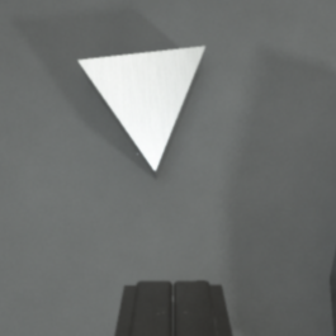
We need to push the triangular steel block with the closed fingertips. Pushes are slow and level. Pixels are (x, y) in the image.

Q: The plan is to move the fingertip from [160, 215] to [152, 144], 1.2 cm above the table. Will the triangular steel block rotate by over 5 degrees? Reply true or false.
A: false

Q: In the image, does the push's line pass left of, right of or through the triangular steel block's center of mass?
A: Through it

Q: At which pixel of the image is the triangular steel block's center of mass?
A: [147, 100]

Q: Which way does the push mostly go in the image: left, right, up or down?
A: up
